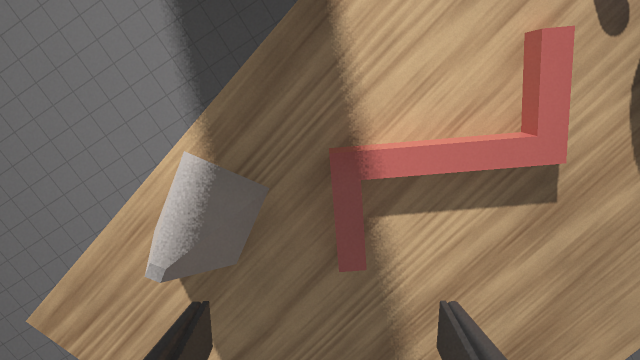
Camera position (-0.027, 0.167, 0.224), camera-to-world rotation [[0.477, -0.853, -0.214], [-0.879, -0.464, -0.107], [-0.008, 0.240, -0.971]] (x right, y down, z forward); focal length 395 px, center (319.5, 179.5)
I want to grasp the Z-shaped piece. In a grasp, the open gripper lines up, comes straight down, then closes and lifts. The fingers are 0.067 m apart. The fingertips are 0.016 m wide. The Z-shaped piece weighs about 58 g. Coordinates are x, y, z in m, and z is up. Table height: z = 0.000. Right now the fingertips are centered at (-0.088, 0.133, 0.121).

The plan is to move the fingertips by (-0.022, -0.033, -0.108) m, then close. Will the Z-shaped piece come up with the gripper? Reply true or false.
true

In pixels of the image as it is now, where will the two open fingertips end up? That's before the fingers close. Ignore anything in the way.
(298, 266) and (413, 266)

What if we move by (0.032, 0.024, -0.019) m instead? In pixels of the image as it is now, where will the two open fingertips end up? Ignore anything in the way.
(201, 180) and (412, 179)

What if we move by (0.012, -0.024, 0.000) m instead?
(301, 326) and (528, 326)
